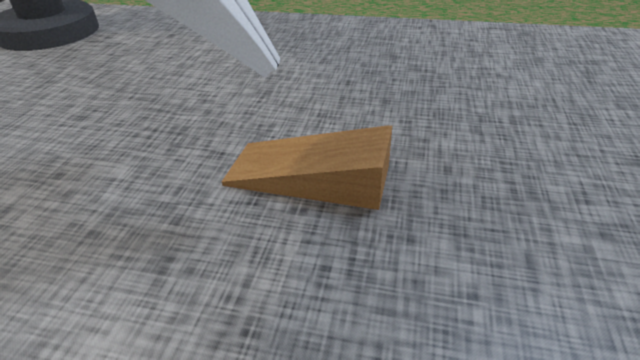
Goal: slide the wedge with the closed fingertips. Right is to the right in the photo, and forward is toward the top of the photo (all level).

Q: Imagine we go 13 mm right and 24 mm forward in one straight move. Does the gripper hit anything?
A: No
